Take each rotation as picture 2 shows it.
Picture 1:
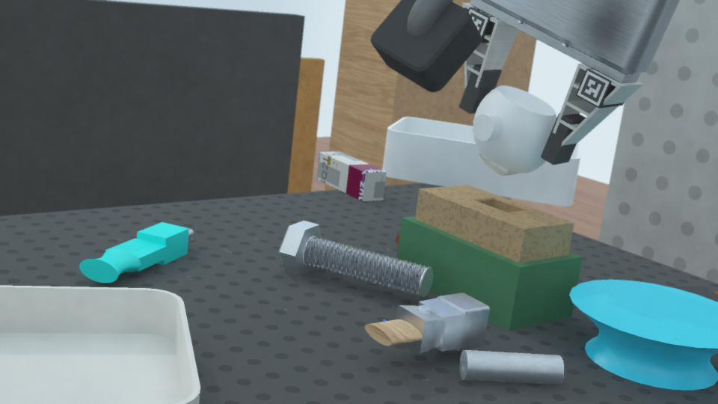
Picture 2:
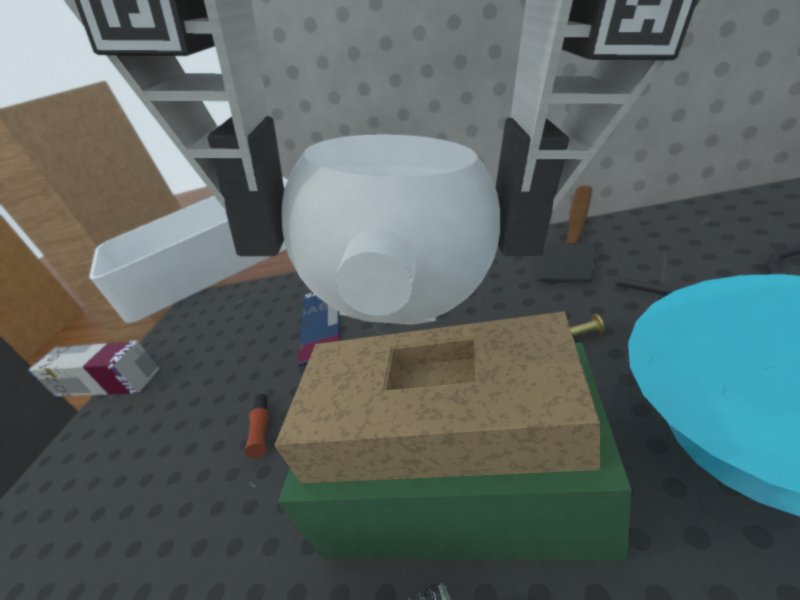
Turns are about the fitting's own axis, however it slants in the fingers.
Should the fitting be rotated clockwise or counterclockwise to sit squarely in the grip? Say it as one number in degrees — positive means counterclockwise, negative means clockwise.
7
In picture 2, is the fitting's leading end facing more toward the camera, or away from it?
Away
